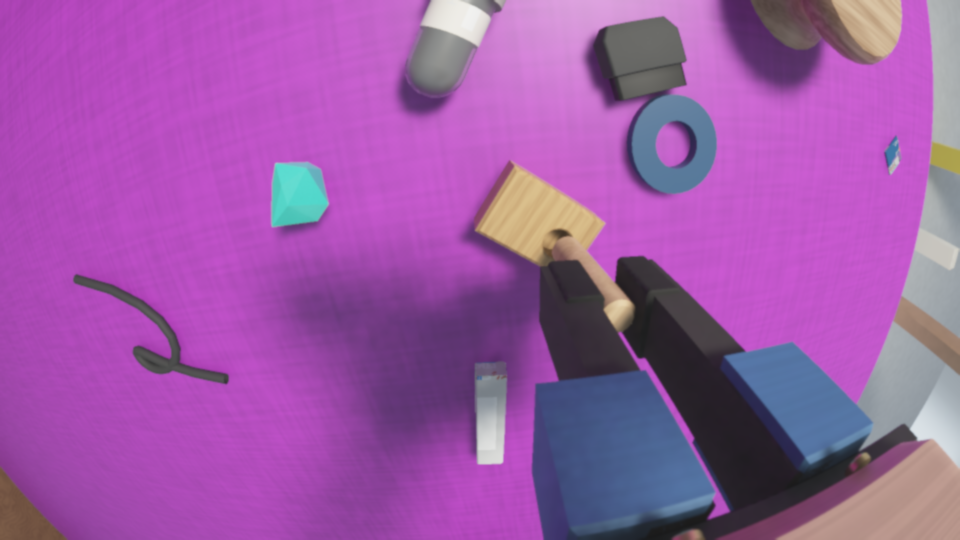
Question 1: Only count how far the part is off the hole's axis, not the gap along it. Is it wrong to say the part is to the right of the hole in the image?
No
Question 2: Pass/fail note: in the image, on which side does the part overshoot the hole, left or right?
Right
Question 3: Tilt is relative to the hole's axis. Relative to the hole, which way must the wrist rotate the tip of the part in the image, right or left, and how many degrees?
Right, 4 degrees
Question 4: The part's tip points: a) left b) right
a
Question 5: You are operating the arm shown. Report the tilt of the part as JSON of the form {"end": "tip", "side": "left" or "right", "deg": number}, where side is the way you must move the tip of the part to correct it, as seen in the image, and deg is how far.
{"end": "tip", "side": "right", "deg": 4}
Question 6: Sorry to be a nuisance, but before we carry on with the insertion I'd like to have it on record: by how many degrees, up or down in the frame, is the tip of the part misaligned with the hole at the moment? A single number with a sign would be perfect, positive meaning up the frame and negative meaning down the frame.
+2°
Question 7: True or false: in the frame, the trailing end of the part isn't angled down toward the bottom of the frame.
False
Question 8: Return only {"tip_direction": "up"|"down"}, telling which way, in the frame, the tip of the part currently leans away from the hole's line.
{"tip_direction": "up"}
